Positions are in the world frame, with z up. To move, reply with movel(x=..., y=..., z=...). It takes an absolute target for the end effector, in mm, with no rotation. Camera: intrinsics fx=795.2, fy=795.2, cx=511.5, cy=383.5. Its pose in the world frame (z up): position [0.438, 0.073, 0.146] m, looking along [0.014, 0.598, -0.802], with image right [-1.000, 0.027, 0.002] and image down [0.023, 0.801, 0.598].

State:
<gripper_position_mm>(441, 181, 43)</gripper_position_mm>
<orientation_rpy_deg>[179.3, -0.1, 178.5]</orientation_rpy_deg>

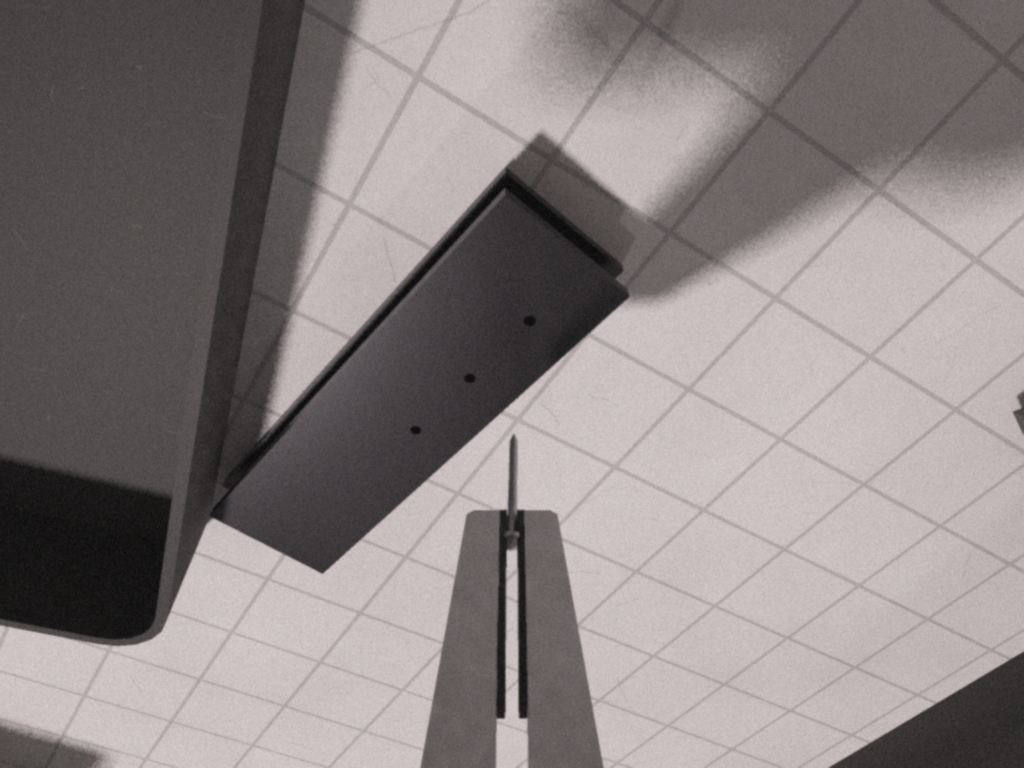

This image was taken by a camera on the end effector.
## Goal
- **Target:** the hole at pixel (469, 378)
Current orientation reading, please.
[179.3, -0.1, 178.5]
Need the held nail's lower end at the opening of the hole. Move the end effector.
movel(x=450, y=171, z=37)
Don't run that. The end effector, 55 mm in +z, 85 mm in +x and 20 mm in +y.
movel(x=526, y=201, z=98)
